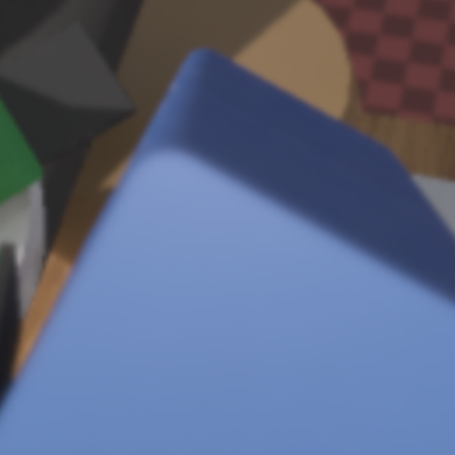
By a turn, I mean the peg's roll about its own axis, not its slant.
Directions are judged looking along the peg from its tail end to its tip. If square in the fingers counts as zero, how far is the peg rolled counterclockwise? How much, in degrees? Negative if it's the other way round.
-29.3

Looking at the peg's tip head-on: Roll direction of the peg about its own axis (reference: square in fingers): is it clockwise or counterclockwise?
Counterclockwise
